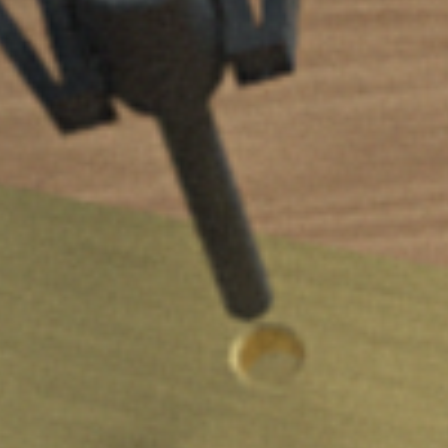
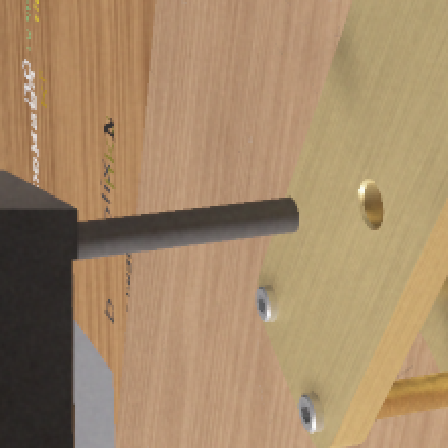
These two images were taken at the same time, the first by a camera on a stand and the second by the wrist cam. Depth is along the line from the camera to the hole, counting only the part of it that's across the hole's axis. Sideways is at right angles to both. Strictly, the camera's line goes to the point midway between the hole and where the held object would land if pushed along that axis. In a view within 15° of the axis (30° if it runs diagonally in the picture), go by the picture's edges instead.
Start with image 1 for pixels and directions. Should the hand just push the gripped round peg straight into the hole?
Yes. It's lined up and straight, so slide it straight in.
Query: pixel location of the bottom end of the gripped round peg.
[248, 298]
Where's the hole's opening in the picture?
[267, 354]
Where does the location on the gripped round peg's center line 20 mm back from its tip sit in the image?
[208, 186]
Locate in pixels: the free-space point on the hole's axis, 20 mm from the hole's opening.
[230, 249]
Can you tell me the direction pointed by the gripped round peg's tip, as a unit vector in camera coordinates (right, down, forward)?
[0.00, 0.40, 0.91]
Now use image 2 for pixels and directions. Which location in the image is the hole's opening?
[370, 205]
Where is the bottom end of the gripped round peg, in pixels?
[292, 214]
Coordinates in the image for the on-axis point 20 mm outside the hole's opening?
[224, 222]
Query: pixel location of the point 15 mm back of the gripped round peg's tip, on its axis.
[178, 228]
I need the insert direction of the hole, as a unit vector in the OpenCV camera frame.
[0.96, -0.05, 0.29]
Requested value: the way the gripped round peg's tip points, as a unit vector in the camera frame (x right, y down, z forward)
[0.96, -0.06, 0.28]
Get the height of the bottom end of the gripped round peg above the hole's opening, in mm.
11.0
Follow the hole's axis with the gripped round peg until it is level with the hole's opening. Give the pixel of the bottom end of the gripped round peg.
[370, 205]
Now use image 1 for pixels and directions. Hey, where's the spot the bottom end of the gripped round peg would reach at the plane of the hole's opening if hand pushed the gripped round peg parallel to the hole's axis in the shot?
[268, 354]
